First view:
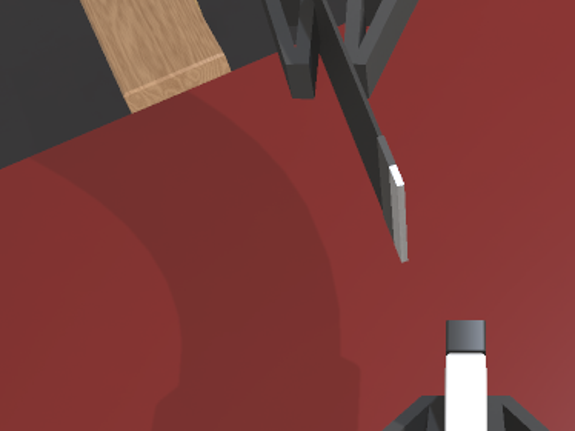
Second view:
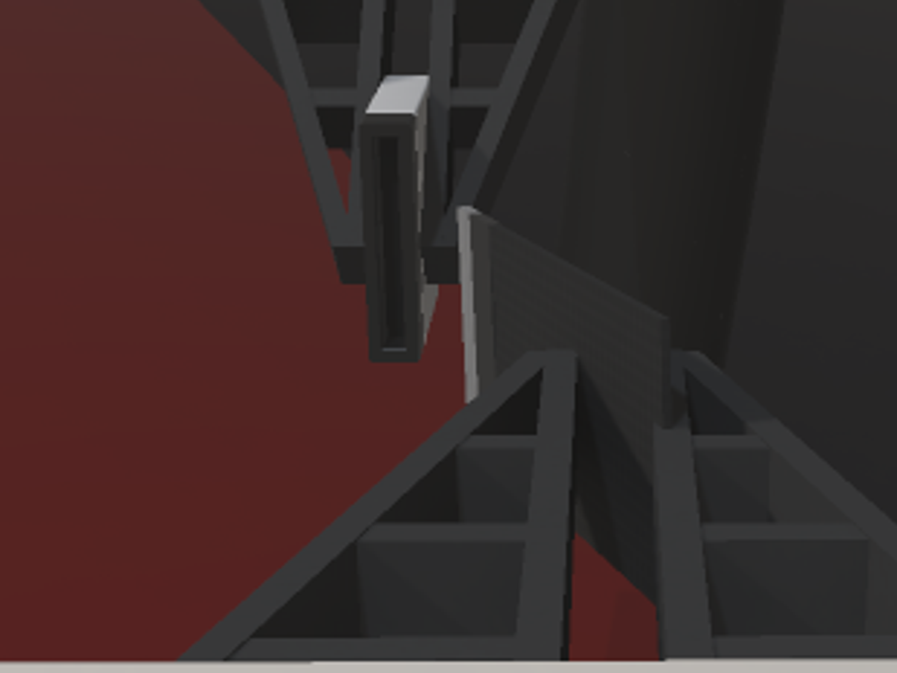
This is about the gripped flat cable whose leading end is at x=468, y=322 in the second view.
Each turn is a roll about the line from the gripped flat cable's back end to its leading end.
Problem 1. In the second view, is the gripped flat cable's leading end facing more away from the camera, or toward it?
away
